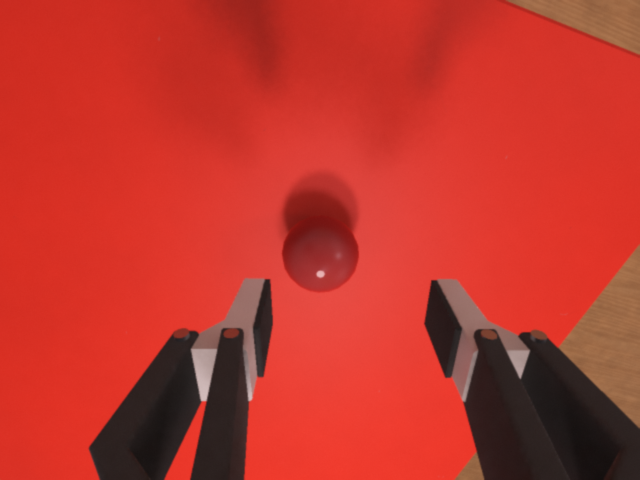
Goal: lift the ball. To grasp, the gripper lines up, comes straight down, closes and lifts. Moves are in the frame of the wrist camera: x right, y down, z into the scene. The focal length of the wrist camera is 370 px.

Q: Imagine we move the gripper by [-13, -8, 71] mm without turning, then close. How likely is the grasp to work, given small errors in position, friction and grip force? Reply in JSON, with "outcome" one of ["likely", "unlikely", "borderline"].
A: {"outcome": "borderline"}

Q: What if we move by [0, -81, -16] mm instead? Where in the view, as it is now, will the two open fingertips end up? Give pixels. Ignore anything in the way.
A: [266, 87] and [439, 88]

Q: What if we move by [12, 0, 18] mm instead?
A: [304, 293] and [442, 294]
